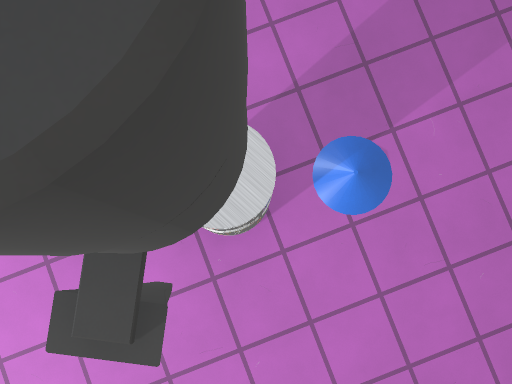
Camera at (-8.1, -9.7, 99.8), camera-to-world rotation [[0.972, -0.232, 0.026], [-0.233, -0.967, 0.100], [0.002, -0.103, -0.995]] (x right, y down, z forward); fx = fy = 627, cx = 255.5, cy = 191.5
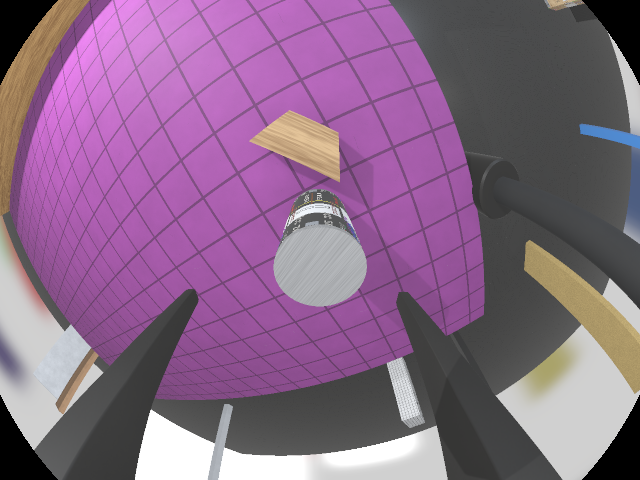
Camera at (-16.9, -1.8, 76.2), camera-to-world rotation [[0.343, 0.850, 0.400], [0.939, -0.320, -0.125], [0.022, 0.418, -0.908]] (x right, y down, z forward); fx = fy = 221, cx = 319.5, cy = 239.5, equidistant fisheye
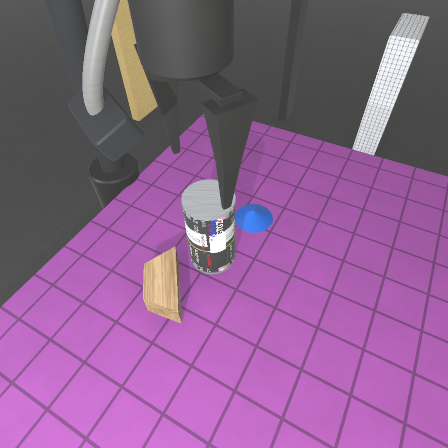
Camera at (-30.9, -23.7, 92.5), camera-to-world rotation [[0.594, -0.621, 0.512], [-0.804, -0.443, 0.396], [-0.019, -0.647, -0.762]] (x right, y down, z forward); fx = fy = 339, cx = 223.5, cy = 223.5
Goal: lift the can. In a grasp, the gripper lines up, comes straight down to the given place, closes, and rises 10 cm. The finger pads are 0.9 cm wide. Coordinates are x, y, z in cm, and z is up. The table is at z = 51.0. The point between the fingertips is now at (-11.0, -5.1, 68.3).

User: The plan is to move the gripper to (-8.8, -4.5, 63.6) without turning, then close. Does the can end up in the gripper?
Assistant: No

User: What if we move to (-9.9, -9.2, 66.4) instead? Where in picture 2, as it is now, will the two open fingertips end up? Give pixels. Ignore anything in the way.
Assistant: (176, 301) and (324, 310)

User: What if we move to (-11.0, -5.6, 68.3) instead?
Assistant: (191, 296) and (388, 300)

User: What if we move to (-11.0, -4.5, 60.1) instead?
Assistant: (246, 230) and (372, 230)

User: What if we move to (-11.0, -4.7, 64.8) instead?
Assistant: (225, 259) and (387, 259)

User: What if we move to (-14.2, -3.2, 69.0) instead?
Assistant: (181, 233) and (434, 233)

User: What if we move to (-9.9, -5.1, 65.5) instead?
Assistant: (224, 280) and (386, 281)

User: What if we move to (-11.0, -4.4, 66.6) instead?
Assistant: (218, 273) and (400, 273)

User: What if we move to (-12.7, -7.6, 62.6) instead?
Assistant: (193, 236) and (330, 236)
